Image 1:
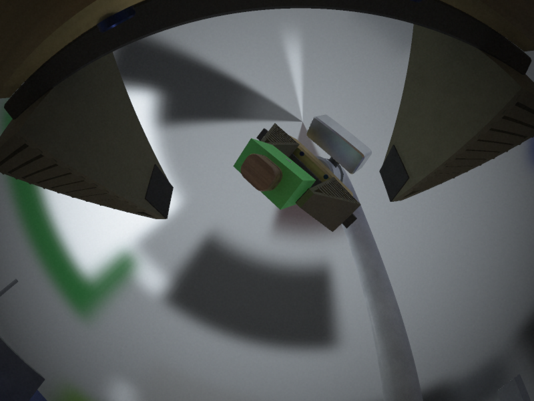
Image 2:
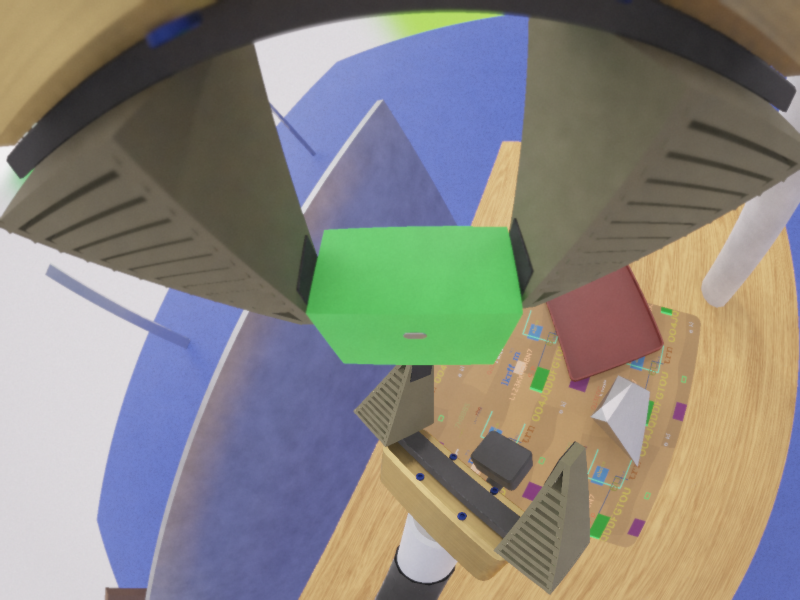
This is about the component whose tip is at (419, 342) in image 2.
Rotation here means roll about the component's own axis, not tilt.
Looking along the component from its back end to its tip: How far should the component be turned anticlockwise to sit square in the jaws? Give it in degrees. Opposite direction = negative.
4.7

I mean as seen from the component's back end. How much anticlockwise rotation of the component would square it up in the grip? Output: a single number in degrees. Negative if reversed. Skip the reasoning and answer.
4.7

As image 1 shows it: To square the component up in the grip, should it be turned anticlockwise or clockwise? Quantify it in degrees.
4.7° clockwise

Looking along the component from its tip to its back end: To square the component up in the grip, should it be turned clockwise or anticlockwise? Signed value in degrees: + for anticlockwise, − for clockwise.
-4.7
